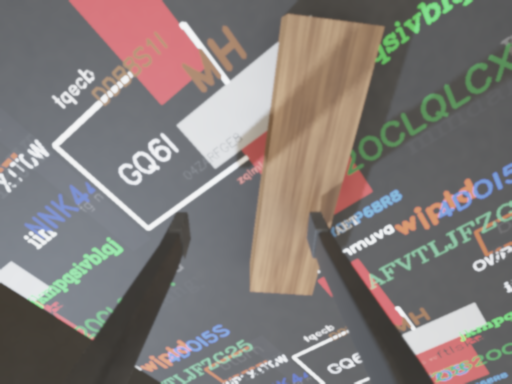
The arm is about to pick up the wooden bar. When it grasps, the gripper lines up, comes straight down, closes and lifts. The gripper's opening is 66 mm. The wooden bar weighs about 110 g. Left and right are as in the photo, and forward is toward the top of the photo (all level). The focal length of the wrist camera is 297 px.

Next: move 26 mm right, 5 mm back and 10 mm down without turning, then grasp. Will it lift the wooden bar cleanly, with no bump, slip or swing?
Yes

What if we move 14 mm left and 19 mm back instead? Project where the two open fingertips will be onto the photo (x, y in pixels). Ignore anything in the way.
[168, 252] and [281, 251]

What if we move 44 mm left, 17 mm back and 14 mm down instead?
[125, 236] and [231, 235]

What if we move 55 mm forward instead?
[177, 128] and [317, 128]

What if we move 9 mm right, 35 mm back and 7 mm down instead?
[211, 264] and [315, 263]

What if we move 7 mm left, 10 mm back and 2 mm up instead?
[178, 243] and [294, 242]
